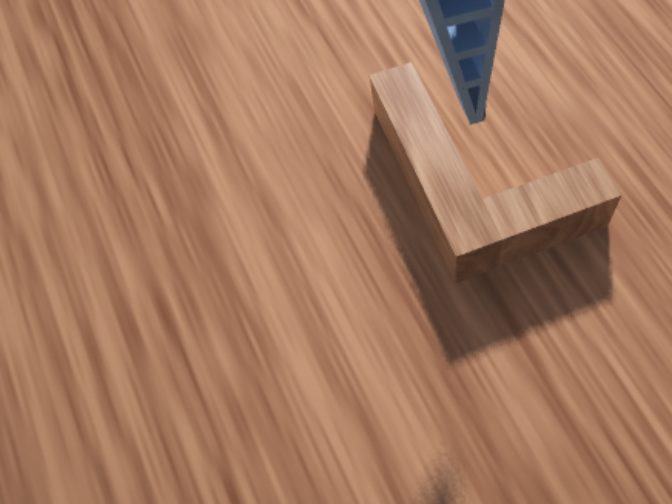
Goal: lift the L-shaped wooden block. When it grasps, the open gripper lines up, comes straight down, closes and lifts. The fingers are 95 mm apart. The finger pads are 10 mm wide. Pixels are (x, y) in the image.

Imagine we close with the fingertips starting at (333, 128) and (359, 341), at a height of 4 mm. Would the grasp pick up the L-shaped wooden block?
No.
